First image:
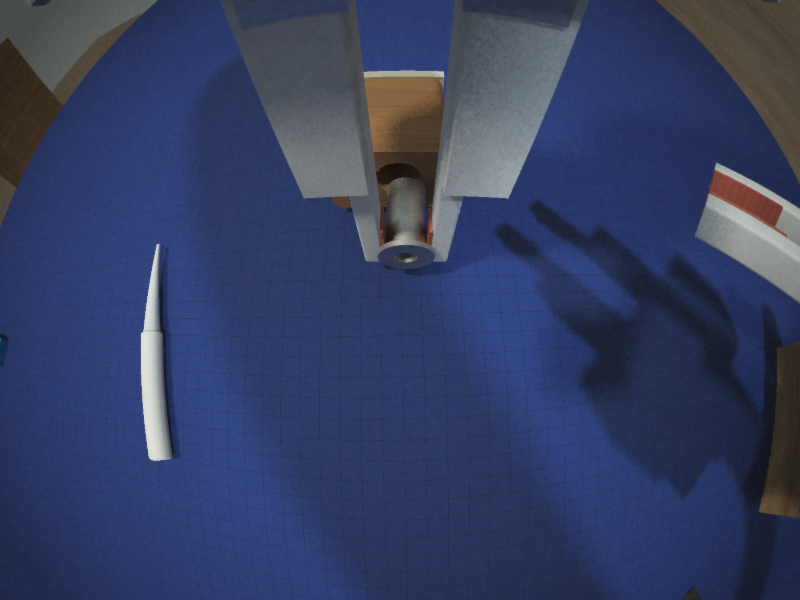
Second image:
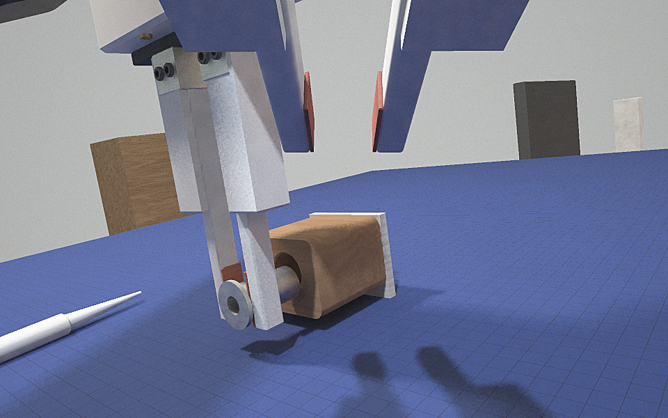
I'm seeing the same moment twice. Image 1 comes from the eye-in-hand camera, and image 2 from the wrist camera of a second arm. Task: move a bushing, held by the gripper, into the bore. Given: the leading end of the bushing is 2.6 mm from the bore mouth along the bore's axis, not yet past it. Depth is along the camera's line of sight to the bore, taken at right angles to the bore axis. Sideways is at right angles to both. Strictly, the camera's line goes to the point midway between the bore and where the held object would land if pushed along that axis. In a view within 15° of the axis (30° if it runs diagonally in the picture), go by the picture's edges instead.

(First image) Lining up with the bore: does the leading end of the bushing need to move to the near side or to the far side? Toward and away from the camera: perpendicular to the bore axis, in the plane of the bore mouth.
near side

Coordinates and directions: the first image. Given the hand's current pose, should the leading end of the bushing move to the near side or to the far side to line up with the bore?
near side

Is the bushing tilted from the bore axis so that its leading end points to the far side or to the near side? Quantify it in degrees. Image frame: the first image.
0 deg

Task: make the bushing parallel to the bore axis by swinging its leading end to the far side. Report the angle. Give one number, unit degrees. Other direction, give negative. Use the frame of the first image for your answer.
0
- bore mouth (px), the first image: (398, 178)
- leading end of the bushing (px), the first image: (406, 189)
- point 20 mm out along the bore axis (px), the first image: (398, 220)
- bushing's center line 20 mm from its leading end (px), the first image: (406, 230)
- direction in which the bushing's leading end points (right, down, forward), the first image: [0.01, -0.95, 0.30]
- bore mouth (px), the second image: (286, 272)
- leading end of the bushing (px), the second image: (288, 282)
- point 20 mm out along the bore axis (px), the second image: (253, 285)
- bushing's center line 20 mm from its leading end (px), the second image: (254, 296)
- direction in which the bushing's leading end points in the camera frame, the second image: [0.67, -0.20, 0.72]
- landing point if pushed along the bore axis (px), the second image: (292, 280)
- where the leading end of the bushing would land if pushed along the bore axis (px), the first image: (406, 184)
